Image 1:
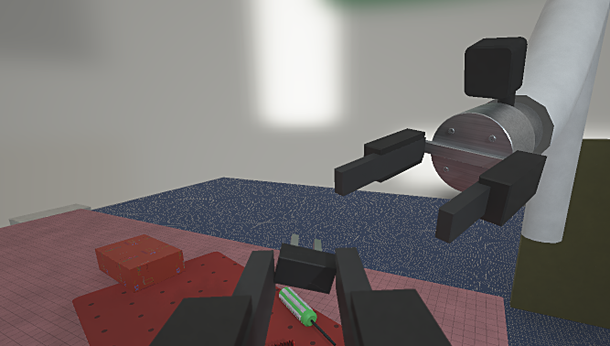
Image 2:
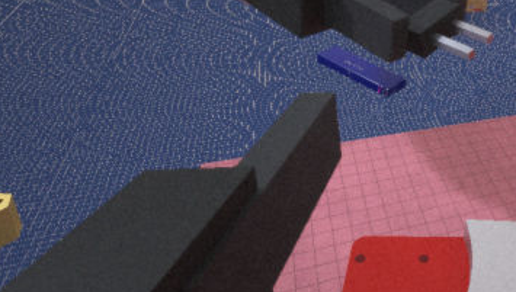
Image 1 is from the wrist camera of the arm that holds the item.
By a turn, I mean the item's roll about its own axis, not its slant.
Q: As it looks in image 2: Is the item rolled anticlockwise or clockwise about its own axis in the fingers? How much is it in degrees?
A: 16 degrees anticlockwise

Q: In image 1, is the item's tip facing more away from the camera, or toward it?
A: Away

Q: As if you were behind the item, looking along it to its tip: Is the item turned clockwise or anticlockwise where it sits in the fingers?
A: Clockwise

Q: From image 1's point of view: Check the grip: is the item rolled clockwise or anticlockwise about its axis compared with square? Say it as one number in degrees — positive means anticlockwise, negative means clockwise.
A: -16

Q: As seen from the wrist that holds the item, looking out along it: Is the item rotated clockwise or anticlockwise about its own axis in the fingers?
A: Clockwise
